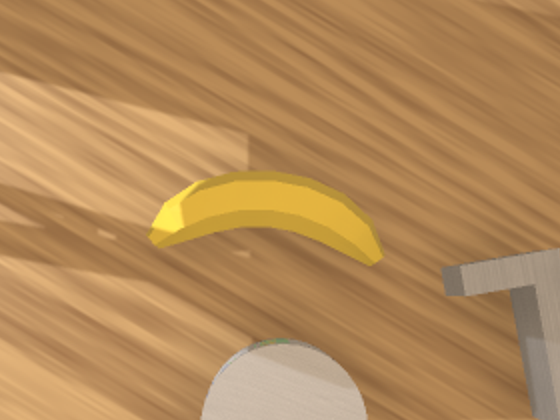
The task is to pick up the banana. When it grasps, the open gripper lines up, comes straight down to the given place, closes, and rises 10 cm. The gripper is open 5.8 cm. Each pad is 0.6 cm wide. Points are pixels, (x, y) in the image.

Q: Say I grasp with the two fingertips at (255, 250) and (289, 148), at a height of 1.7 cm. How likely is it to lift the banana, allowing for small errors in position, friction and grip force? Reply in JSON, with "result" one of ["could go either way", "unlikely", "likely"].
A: {"result": "could go either way"}
